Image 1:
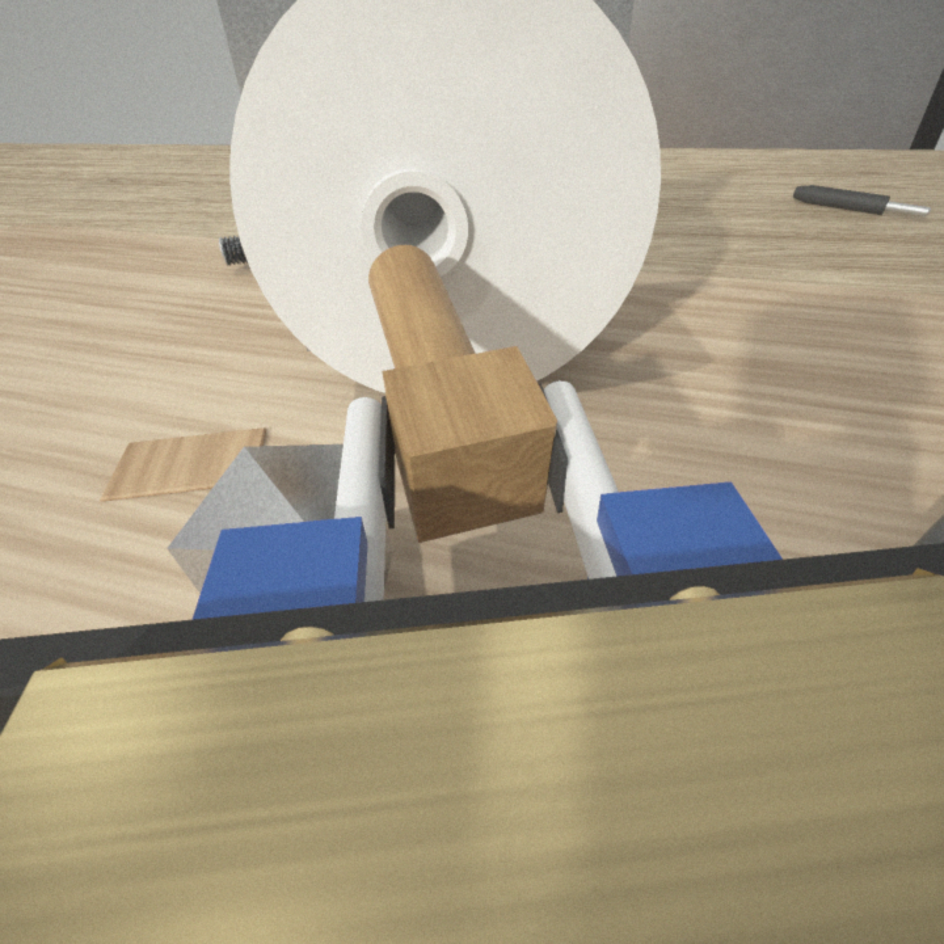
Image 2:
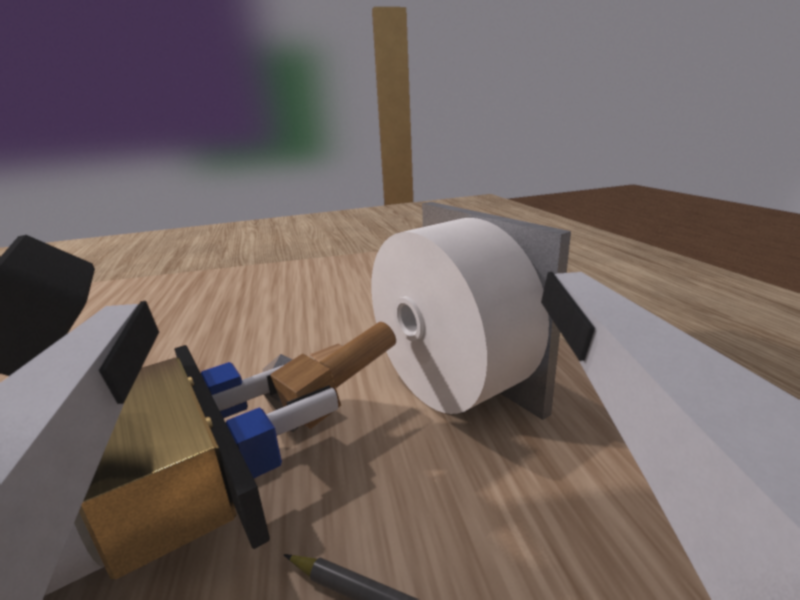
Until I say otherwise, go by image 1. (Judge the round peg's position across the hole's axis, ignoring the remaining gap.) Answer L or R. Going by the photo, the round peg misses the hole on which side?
L
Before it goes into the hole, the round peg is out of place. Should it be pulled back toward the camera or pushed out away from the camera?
Pulled back
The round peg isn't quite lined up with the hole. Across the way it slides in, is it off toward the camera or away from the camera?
away
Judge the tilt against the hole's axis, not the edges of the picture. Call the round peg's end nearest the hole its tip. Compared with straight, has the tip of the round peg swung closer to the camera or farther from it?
closer
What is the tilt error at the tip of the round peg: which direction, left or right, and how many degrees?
Left, 11°
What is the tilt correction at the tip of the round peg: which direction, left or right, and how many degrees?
Right, 11°
